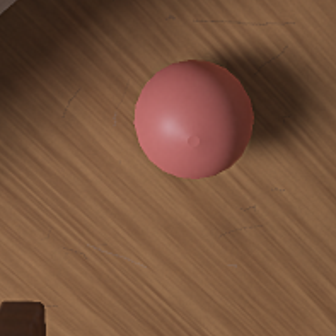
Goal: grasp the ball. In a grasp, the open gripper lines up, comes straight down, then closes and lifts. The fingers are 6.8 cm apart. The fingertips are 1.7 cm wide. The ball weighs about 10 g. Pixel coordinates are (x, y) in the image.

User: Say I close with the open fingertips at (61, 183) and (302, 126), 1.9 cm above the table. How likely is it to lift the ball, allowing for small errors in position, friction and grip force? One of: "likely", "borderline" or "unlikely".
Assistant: likely
